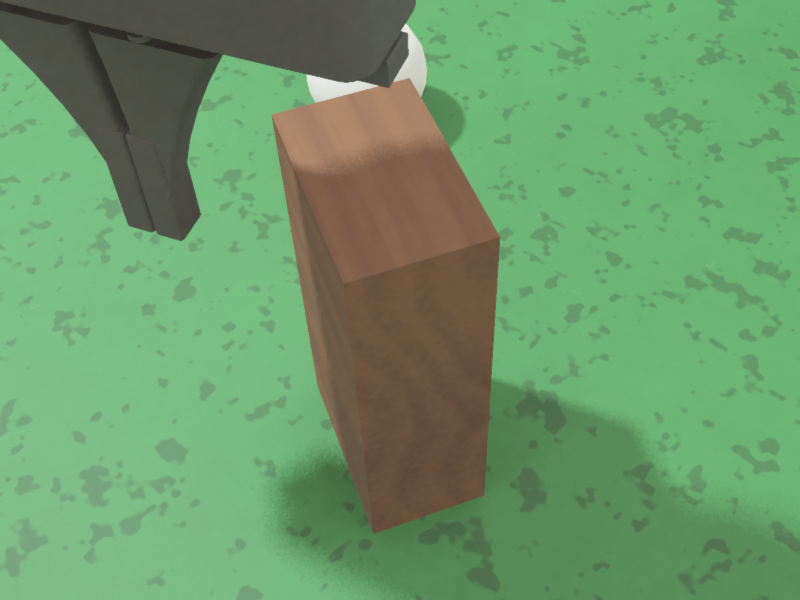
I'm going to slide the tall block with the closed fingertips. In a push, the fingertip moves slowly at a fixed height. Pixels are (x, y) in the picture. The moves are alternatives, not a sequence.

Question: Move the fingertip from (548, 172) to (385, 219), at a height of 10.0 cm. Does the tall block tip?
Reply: Yes.

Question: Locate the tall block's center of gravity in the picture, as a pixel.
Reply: (389, 326)

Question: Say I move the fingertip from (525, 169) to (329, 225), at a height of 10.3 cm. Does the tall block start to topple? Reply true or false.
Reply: true
